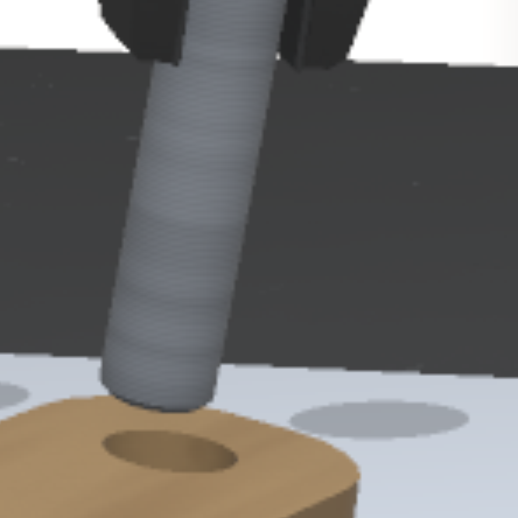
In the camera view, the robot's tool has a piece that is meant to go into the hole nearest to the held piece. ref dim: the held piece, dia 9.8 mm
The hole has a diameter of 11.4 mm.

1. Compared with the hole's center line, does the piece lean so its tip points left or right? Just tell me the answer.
Left

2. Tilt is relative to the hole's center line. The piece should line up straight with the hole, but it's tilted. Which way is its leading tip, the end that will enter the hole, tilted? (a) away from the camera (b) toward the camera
a

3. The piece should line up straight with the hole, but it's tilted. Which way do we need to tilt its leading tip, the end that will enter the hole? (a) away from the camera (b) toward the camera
b

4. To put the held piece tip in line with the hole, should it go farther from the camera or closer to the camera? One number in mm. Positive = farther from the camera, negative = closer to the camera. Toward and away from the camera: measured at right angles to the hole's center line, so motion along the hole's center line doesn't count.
-3.5

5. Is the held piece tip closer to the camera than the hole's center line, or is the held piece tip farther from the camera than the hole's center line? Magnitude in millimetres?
Farther, 3.5 mm

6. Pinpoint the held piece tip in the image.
[155, 394]

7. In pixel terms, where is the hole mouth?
[170, 451]

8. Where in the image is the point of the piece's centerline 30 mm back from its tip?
[215, 57]

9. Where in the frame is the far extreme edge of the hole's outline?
[172, 431]

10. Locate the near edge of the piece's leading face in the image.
[152, 411]

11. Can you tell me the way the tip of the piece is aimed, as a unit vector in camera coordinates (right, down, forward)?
[-0.14, 0.95, 0.29]

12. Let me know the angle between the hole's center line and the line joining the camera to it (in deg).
73.1°

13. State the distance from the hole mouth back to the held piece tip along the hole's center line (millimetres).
3.7 mm

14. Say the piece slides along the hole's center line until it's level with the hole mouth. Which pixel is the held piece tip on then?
[149, 436]

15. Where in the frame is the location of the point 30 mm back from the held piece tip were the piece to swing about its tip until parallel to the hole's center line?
[197, 50]
